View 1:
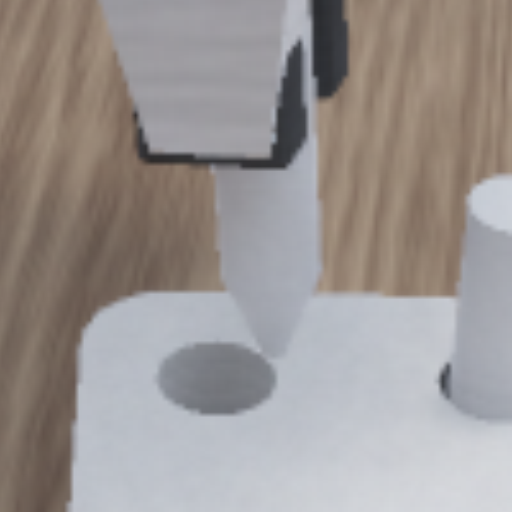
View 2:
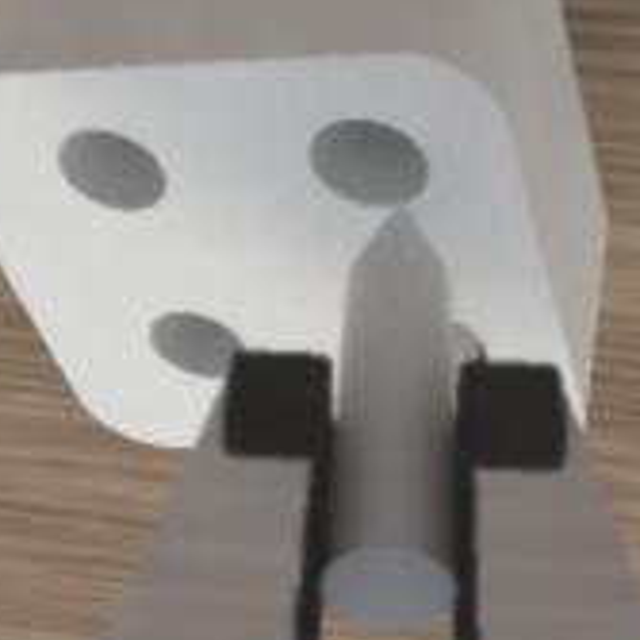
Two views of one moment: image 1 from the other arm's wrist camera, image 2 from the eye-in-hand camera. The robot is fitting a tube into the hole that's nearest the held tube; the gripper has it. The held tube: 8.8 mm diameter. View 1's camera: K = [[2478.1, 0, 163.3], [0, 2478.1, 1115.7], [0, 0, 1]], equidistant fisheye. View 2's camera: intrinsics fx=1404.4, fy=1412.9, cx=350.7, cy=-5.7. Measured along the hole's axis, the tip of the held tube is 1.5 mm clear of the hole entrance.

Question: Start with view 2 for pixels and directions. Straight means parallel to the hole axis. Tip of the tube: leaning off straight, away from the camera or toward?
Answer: Away
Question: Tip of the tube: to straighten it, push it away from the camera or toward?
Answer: Toward
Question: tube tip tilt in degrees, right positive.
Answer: -8
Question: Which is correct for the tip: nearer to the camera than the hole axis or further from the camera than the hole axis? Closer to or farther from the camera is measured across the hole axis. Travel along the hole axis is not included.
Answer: Further
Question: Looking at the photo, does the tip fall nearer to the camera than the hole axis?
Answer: No
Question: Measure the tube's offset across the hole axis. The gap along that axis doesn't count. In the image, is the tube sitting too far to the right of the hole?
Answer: Yes
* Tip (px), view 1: [274, 352]
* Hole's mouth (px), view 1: [216, 377]
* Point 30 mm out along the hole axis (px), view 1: [223, 93]
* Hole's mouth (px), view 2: [368, 164]
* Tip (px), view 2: [400, 218]
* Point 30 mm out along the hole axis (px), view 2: [278, 470]
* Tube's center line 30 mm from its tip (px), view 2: [390, 511]
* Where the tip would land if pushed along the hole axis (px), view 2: [404, 205]
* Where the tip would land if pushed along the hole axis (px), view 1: [274, 365]
